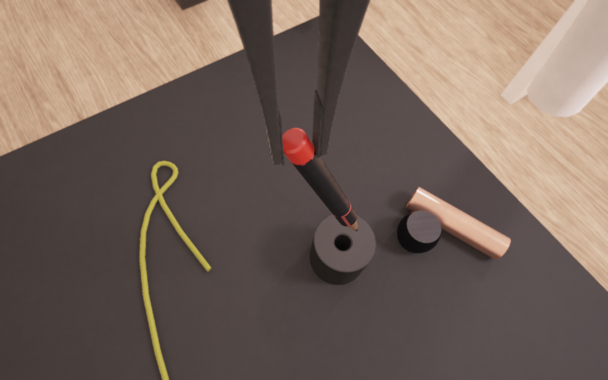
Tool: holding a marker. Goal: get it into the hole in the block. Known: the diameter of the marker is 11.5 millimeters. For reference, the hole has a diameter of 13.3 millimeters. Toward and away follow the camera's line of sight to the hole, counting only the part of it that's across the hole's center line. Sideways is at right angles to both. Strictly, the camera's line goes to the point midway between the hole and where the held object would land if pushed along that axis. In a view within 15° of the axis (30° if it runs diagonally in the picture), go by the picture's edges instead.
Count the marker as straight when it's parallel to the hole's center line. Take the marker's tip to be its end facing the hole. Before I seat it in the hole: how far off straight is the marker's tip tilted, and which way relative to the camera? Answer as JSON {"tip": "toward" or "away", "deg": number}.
{"tip": "away", "deg": 12}

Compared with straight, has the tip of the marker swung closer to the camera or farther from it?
farther

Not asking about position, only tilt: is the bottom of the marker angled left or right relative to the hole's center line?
Right

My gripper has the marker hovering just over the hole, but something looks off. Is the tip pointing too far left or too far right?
Too far right.

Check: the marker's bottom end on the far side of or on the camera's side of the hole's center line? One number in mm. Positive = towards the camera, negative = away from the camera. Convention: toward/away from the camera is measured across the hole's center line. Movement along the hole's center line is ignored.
9.0

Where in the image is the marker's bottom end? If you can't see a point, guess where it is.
(357, 230)

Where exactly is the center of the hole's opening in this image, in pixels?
(342, 242)

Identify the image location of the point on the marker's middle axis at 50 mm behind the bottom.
(335, 200)

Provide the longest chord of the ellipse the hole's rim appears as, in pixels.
17 px

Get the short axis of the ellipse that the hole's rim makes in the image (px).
16 px

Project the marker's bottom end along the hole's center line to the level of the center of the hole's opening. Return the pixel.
(343, 255)

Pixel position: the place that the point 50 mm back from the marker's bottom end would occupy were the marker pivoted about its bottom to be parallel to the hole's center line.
(374, 198)
